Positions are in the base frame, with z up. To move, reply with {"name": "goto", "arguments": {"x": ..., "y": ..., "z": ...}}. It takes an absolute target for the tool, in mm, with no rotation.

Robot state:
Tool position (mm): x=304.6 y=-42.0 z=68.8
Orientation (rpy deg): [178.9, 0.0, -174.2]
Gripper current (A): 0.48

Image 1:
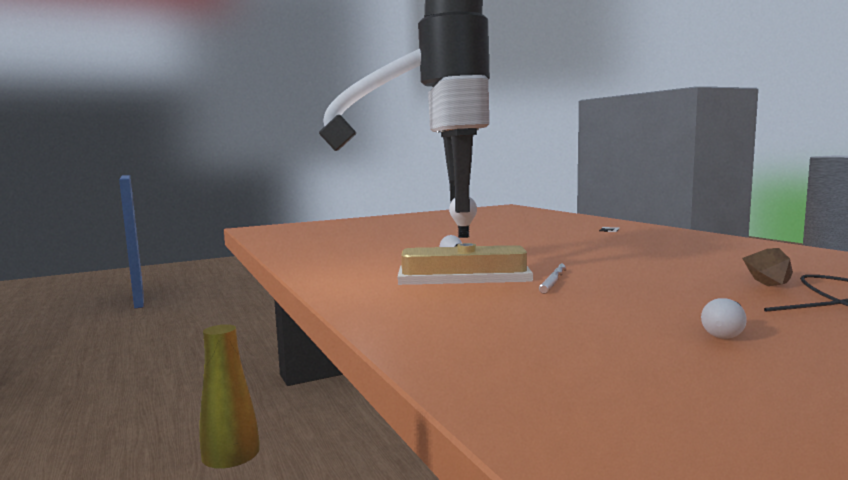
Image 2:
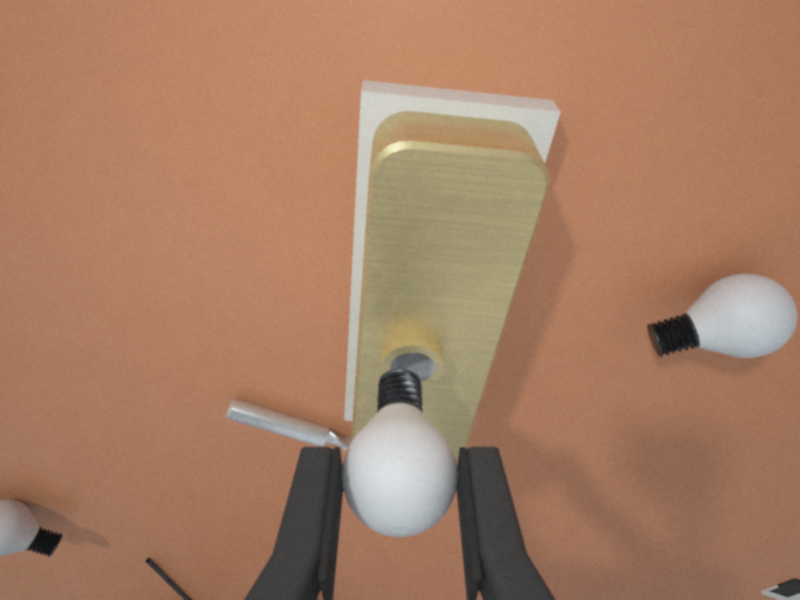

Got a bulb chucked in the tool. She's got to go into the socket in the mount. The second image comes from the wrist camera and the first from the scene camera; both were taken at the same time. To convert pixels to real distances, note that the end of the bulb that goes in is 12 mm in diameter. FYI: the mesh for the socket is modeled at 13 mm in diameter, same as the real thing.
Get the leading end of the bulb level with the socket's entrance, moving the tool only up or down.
{"name": "goto", "arguments": {"x": 304.6, "y": -42.0, "z": 60.7}}
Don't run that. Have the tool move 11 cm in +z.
{"name": "goto", "arguments": {"x": 304.6, "y": -42.0, "z": 178.8}}
